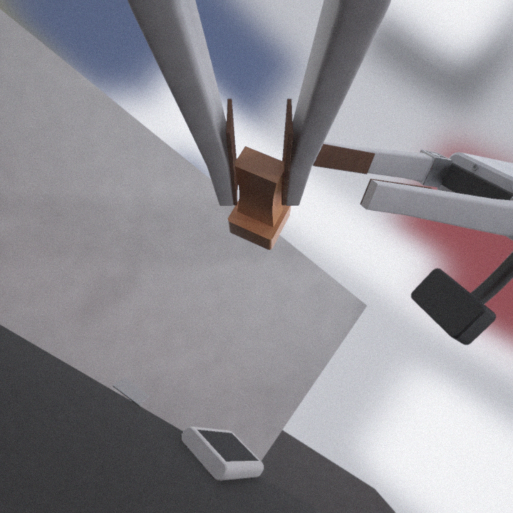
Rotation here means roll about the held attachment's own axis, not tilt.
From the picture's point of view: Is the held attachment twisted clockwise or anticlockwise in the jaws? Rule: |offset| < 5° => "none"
clockwise
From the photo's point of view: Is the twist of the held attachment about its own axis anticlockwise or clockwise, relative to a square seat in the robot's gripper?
clockwise
